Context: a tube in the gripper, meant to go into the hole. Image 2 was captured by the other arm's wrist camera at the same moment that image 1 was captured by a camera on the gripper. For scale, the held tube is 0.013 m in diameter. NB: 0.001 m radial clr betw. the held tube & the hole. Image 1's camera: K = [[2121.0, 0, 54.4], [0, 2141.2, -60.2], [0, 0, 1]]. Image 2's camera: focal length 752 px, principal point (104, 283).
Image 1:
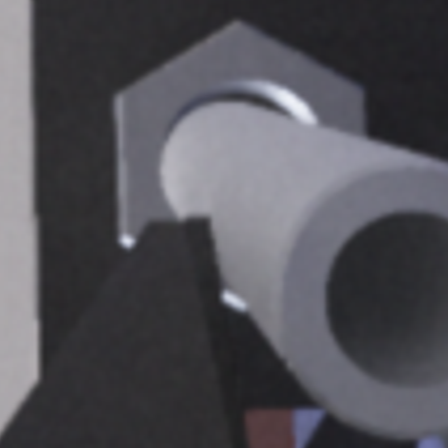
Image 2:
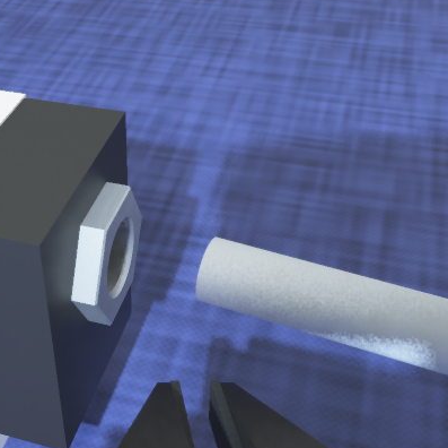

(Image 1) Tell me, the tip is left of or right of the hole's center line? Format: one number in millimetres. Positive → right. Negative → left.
-3
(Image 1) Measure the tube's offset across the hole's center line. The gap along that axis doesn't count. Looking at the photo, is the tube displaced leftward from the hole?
Yes
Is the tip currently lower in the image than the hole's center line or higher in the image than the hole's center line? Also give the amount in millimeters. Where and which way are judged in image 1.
2 mm lower
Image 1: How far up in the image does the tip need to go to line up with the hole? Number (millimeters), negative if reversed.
2
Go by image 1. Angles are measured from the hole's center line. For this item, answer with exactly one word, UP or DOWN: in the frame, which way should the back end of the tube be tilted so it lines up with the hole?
UP
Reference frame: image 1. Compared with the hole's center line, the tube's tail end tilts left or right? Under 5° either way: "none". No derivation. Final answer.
none
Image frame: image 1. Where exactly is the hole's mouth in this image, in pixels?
(244, 163)
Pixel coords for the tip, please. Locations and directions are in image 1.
(228, 169)
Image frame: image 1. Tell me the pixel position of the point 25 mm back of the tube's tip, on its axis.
(253, 187)
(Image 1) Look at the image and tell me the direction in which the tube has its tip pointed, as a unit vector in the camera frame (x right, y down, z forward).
[0.00, 0.05, 1.00]
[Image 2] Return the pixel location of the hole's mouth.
(121, 257)
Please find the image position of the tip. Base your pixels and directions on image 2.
(207, 268)
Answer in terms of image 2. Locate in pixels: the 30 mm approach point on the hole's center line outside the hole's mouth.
(263, 285)
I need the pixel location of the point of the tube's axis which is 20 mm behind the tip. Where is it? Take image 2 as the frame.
(306, 297)
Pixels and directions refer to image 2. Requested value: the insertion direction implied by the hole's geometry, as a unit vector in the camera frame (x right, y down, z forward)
[-0.94, -0.20, 0.28]
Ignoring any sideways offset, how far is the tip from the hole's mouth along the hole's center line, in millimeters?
19 mm
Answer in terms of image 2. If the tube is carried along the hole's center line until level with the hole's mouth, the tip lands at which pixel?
(117, 251)
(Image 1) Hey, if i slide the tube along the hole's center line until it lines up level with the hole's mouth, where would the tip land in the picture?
(214, 181)
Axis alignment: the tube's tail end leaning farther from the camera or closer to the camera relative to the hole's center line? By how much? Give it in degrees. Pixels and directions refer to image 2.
5° closer
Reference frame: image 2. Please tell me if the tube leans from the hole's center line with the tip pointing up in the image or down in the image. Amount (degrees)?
5° up
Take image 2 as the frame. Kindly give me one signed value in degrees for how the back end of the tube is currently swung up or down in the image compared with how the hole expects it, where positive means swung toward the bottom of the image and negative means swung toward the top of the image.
+5°
